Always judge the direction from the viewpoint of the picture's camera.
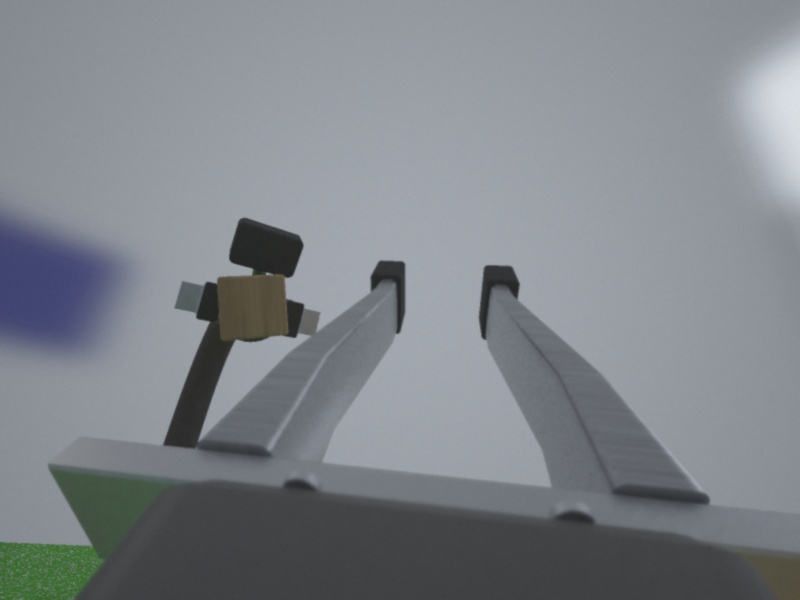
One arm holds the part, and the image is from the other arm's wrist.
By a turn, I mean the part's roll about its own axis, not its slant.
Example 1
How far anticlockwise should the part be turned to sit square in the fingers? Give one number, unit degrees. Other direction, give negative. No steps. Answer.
-17
